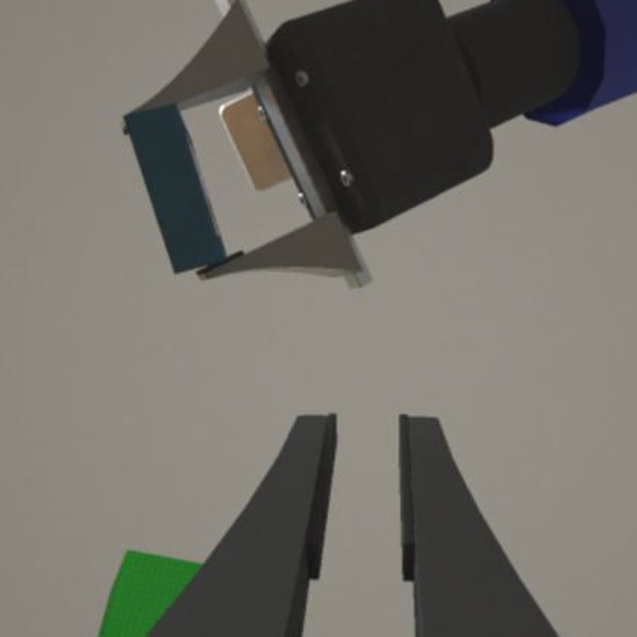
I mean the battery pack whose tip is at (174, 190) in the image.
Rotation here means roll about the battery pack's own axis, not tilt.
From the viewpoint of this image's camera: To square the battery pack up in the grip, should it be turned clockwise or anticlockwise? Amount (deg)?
10° anticlockwise

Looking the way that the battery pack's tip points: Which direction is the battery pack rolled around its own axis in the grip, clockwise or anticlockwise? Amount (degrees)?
10° anticlockwise
